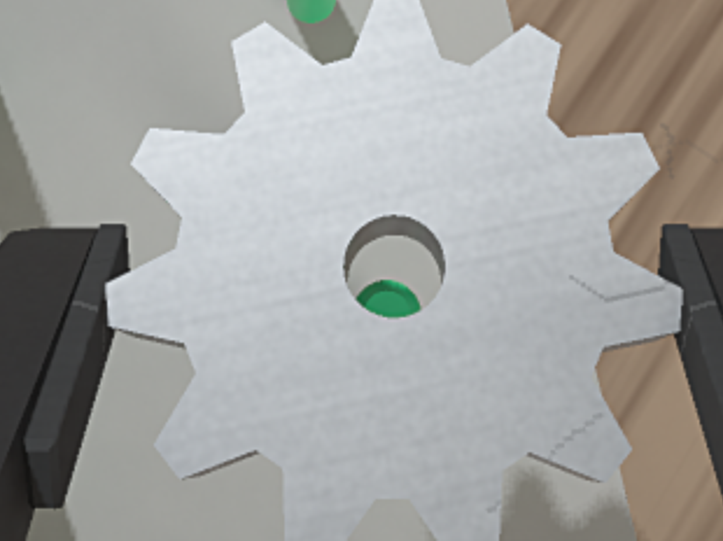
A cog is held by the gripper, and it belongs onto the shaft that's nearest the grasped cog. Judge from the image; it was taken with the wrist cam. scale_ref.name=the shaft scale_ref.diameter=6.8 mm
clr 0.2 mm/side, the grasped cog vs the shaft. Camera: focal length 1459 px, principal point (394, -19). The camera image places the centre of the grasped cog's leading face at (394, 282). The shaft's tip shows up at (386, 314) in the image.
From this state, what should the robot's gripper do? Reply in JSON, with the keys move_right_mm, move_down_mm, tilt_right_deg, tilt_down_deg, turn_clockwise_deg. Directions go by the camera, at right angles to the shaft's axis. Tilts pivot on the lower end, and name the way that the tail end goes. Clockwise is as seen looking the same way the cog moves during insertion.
{"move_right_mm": -0.2, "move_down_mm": 0.1, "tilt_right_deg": 1, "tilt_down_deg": 0, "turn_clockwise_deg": 0}
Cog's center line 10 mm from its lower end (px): (394, 266)
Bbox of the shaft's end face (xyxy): [363, 290, 409, 338]
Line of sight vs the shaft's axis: 5 degrees
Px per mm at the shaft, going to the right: 10.4
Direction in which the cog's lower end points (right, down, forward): [0.00, 0.31, 0.95]
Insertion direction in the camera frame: [-0.02, 0.31, 0.95]
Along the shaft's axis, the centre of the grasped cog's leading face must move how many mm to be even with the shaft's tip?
Unclear when looking along the axis: about 18 to 33 mm. A side view would settle it.
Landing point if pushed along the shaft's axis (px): (388, 313)
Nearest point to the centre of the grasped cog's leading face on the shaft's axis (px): (391, 283)
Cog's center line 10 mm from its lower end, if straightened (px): (396, 266)
